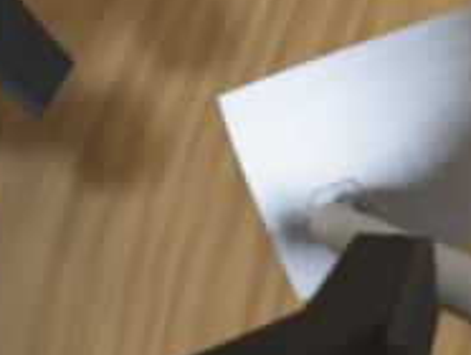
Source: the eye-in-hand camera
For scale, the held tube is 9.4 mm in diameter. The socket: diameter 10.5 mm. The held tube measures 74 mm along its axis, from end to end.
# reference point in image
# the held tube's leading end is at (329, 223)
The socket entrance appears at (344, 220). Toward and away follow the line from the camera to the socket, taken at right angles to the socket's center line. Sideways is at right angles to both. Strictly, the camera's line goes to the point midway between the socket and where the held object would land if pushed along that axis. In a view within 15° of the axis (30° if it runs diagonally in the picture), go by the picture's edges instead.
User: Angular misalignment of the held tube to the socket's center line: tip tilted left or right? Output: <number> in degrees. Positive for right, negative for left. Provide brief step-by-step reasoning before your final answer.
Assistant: Tip at (329, 223)
30 mm back along its center line: (406, 260)
If it were straight, that would be at (302, 269)
The difference has a component of 89.4 px right
At about 6.09 px/mm, that's 89.4 / 6.09 = 14.7 mm
Its tail end leans asin(14.7 / 30) = 29° that way, so its tip points left
Answer: -29
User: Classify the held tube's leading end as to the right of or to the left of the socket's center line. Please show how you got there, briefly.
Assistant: Tip at (329, 223), socket at (344, 220)
Gap along the axis ≈ 9.1 mm
Pushed straight in, it lands at (334, 213)
Its miss has a component of 12.2 px left
Scale that way ≈ 4.41 px/mm
Offset = 12.2 / 4.41 = 2.8 mm
Answer: left
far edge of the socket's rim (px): (334, 239)
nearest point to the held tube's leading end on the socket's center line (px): (339, 231)
